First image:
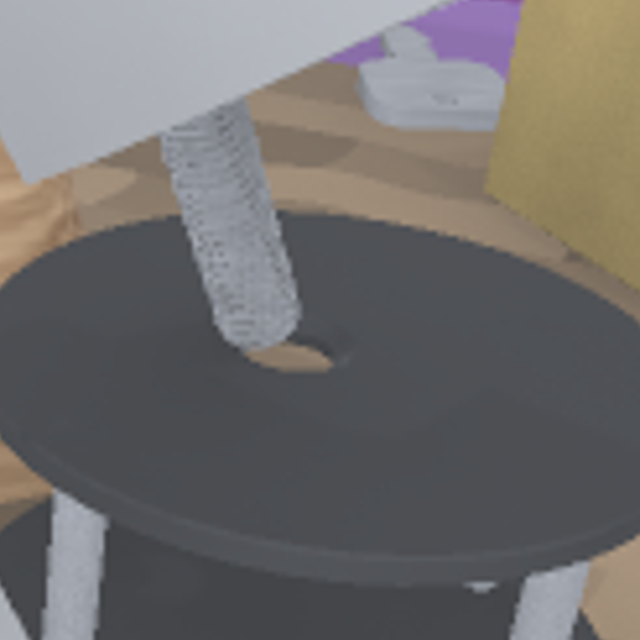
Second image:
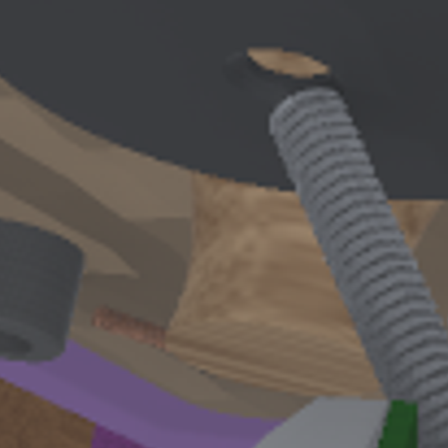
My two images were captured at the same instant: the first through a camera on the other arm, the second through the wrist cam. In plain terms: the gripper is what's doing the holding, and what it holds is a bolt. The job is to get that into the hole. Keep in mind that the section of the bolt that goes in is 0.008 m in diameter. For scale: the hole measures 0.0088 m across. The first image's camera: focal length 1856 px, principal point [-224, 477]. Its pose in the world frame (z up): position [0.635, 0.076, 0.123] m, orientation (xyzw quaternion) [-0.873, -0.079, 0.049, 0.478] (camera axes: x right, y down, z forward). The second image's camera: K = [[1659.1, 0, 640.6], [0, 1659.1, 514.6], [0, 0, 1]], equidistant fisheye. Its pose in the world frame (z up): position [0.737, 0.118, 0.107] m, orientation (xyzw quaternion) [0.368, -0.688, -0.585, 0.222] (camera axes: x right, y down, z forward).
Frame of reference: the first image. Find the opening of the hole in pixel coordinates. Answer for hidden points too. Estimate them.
[291, 339]
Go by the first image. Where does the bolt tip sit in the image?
[258, 318]
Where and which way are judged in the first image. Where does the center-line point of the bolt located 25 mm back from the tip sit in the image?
[212, 155]
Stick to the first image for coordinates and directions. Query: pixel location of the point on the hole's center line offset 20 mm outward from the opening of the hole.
[322, 146]
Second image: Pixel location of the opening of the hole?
[283, 79]
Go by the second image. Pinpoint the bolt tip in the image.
[305, 111]
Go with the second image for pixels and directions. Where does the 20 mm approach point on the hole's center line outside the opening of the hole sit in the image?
[242, 268]
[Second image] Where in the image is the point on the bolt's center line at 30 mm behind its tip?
[416, 363]
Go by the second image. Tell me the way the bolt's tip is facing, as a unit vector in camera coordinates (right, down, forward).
[-0.42, -0.87, 0.27]
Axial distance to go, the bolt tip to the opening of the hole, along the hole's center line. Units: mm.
2.0 mm
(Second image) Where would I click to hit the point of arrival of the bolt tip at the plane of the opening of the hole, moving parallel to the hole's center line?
[309, 93]
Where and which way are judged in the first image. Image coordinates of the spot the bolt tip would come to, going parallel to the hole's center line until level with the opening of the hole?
[256, 336]
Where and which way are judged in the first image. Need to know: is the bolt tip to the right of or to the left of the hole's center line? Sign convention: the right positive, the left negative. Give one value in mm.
-3.4
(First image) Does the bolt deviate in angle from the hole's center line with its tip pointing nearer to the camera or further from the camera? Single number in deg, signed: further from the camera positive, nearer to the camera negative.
+29.9
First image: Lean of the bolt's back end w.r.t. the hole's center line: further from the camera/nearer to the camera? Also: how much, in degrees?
Nearer, 29.9°
